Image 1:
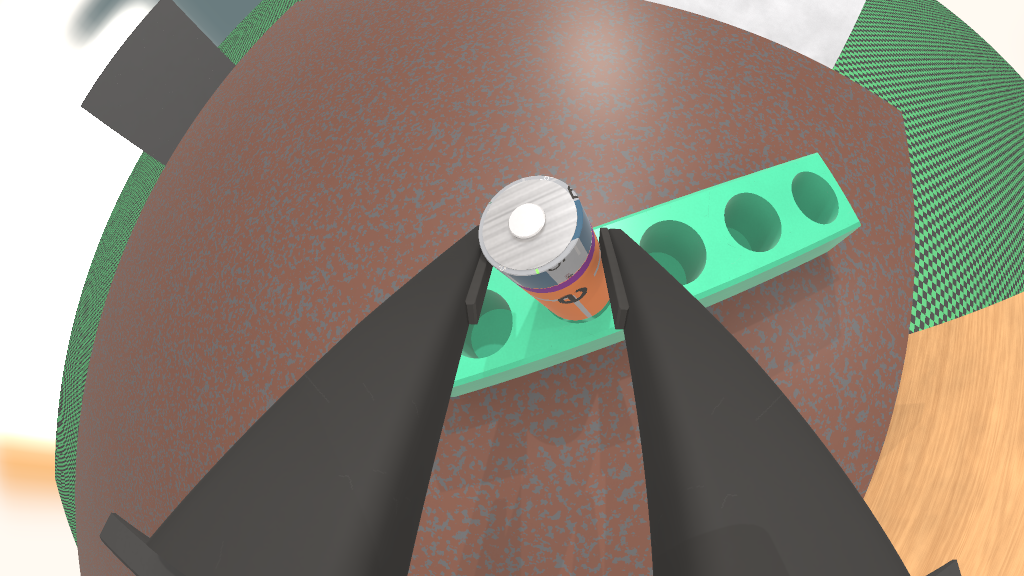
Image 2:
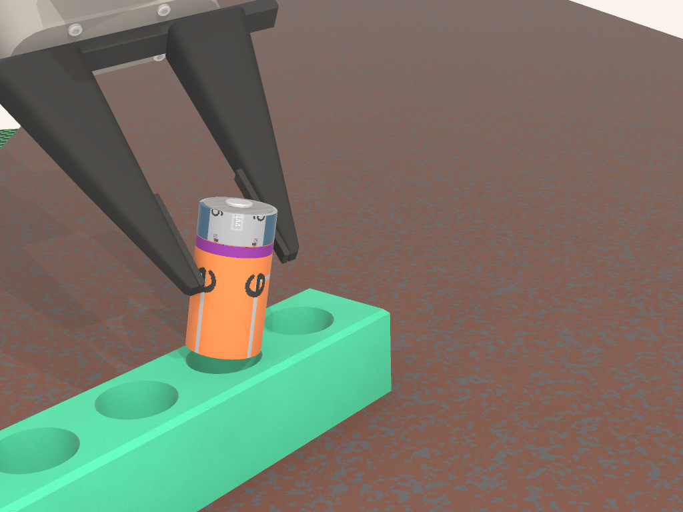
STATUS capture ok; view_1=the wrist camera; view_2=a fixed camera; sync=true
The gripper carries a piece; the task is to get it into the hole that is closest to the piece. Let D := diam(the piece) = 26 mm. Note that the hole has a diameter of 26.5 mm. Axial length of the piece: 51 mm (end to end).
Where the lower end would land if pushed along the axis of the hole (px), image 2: [224, 356]
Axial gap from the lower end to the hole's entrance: 3.8 mm
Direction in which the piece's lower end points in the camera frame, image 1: [0.38, 0.28, 0.88]
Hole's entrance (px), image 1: [577, 287]
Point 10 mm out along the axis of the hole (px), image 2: [222, 330]
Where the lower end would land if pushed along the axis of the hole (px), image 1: [577, 287]
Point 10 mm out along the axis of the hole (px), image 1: [576, 278]
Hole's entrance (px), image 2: [224, 356]
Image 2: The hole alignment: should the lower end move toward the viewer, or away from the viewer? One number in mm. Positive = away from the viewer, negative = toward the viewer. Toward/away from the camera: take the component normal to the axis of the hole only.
0.0
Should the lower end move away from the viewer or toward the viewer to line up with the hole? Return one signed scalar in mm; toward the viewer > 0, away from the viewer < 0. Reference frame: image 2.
0.0
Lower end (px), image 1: [576, 284]
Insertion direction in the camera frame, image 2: [0.03, 0.94, 0.34]
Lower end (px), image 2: [223, 346]
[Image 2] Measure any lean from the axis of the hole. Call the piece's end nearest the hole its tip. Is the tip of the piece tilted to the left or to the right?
The tip is tilted to the left.
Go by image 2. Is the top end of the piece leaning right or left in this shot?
Right.
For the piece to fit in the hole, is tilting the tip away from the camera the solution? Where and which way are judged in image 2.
Yes
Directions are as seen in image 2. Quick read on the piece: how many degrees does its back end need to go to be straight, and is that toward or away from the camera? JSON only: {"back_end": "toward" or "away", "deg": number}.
{"back_end": "toward", "deg": 4}
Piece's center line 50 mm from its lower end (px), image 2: [238, 205]
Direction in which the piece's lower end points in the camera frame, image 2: [-0.13, 0.96, 0.25]
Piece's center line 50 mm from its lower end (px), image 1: [527, 222]
